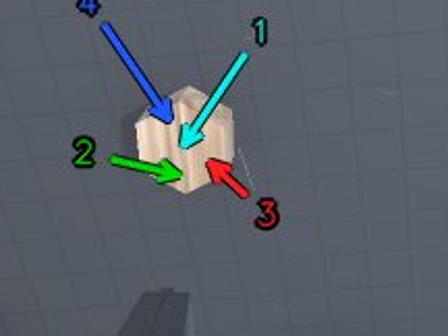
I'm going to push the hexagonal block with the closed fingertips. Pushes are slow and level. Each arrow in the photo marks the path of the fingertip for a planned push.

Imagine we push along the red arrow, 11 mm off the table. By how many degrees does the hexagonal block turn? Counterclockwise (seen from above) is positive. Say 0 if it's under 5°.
0
